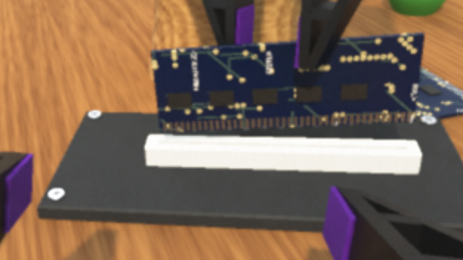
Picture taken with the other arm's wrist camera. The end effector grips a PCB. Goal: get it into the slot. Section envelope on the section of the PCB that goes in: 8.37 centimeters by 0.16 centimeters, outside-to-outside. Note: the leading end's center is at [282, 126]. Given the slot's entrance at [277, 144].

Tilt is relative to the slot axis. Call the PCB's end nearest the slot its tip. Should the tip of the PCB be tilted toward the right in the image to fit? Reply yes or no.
no
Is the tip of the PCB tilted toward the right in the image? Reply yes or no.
yes
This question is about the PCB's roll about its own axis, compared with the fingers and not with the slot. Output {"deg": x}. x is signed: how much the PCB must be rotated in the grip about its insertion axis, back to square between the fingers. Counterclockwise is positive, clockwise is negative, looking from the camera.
{"deg": -30}
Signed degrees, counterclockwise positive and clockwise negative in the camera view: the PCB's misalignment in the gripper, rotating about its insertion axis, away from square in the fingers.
30°
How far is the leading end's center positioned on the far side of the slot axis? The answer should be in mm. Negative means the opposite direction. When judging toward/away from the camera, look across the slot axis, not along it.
-0.8
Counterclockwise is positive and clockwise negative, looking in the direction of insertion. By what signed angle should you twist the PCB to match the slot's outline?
-3°
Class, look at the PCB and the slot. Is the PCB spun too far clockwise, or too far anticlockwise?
anticlockwise
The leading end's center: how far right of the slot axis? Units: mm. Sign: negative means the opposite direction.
1.4
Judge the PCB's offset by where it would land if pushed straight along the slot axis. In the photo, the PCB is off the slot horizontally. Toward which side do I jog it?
The left side
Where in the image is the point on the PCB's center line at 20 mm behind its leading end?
[282, 72]
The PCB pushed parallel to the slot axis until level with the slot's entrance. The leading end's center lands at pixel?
[281, 146]
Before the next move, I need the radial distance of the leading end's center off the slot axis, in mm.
1.6
